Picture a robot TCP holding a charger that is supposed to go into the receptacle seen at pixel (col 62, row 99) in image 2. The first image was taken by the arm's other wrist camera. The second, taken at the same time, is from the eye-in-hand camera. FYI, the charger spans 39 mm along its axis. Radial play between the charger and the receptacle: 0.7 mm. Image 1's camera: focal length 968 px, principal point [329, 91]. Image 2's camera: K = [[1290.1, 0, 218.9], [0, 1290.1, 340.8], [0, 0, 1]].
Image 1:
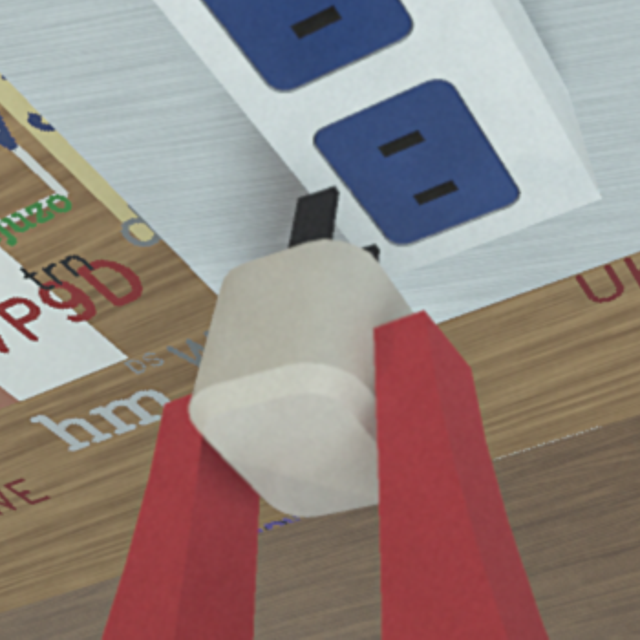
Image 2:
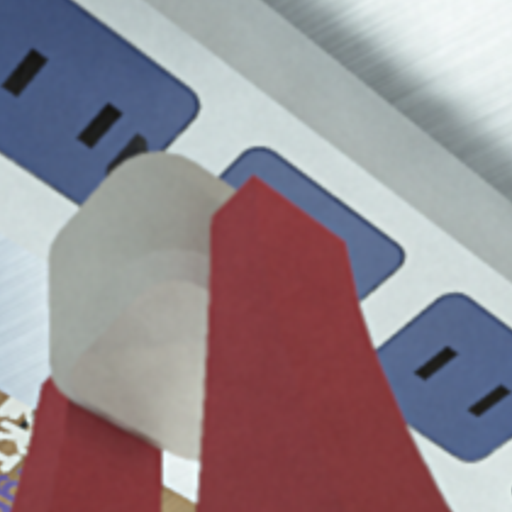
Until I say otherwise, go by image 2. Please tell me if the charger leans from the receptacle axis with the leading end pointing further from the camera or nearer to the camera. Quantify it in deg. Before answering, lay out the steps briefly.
If it were straight, the charger would be seen about 33° from end-on
It's seen about 32° from end-on
Its tail end leans 33 - 32 = 1° nearer to the camera, so its leading end points further from the camera
Final answer: Further, 1 degree
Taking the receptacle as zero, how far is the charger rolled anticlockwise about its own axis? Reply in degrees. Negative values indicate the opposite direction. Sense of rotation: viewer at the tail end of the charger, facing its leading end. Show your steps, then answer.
Across its leading end, its midline runs from [149, 195] to [180, 161]
Matched to the receptacle, that would run from [149, 195] to [180, 160]
So it's rolled about 1° clockwise
Final answer: -1
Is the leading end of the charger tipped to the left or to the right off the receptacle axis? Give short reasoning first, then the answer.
Leading end at [164, 178]
30 mm back along its center line: [185, 321]
If it were straight, that would be at [156, 326]
The difference has a component of 28.0 px to the right
At about 9.13 px/mm, that's 28.0 / 9.13 = 3.1 mm
Its tail end leans asin(3.1 / 30) = 6° that way, so its leading end points to the left
Final answer: Left
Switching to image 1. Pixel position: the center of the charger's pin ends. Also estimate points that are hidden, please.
[339, 222]
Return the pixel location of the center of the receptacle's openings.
[418, 168]
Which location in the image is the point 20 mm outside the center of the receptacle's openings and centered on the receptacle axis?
[428, 258]
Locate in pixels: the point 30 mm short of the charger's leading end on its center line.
[315, 391]
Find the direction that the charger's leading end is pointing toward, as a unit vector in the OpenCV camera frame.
[0.11, -0.59, 0.80]
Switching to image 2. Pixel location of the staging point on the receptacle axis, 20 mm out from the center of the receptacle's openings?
[48, 178]
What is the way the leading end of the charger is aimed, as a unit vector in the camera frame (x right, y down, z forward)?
[-0.11, -0.62, 0.78]
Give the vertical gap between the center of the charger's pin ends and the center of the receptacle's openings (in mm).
18.4 mm
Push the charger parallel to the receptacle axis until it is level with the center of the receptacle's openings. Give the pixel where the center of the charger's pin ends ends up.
[168, 106]
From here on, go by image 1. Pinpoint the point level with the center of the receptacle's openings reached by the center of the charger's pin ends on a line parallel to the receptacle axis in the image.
[339, 141]
